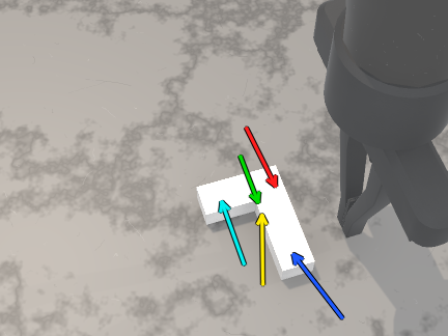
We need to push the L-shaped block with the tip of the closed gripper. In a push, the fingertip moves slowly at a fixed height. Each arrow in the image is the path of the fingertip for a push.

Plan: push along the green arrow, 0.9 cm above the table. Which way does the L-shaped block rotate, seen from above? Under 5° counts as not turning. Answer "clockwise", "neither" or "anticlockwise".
neither
